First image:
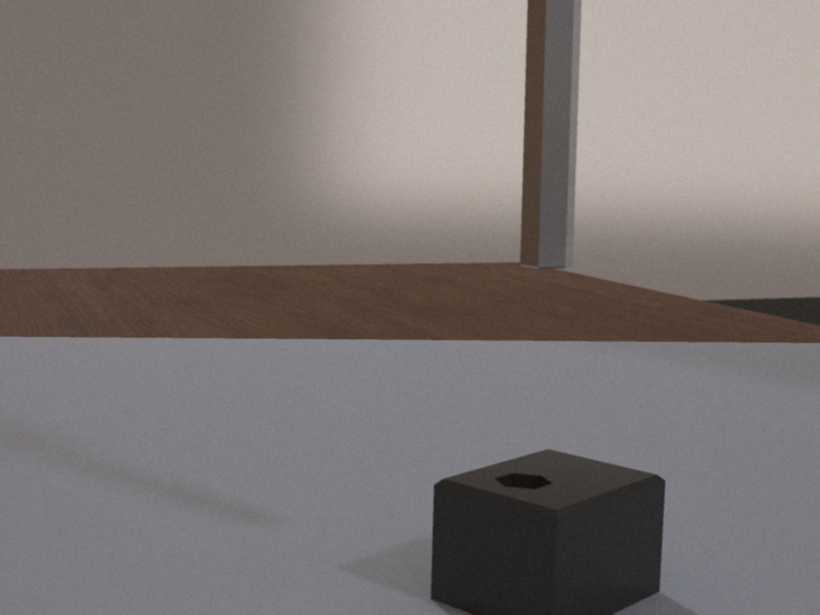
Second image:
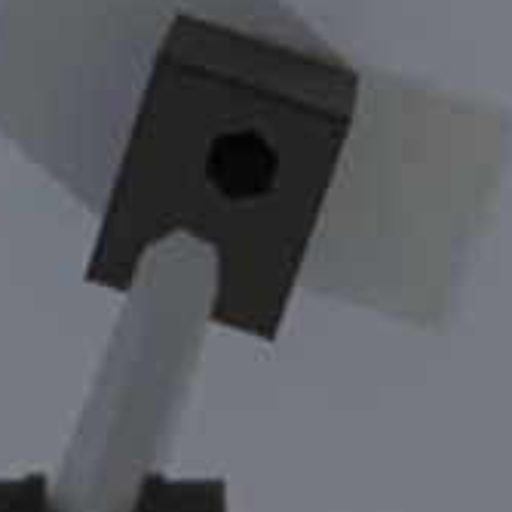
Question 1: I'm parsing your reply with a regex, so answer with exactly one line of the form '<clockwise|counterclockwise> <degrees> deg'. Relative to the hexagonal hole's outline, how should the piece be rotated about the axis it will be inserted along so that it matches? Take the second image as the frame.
clockwise 20 deg
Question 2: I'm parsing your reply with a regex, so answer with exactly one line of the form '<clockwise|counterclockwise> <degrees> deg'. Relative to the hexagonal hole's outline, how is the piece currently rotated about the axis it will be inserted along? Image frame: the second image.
counterclockwise 20 deg
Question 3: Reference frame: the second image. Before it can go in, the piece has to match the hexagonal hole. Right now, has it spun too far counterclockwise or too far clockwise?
counterclockwise
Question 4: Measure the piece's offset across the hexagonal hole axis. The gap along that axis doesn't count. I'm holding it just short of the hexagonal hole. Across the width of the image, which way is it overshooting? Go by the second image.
To the left.
